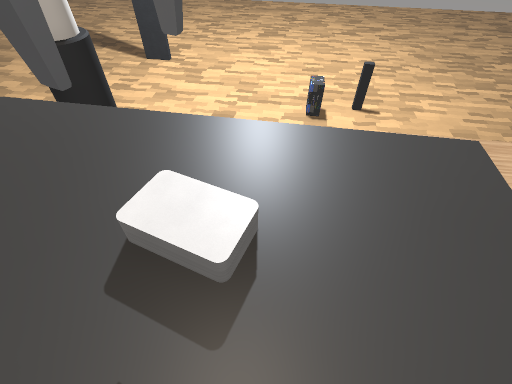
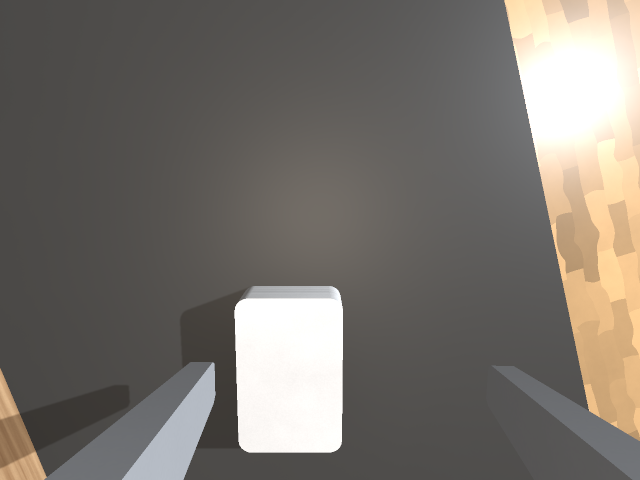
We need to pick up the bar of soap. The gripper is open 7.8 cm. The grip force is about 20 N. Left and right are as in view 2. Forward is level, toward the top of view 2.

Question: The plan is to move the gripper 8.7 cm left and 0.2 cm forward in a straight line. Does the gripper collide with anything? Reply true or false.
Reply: false
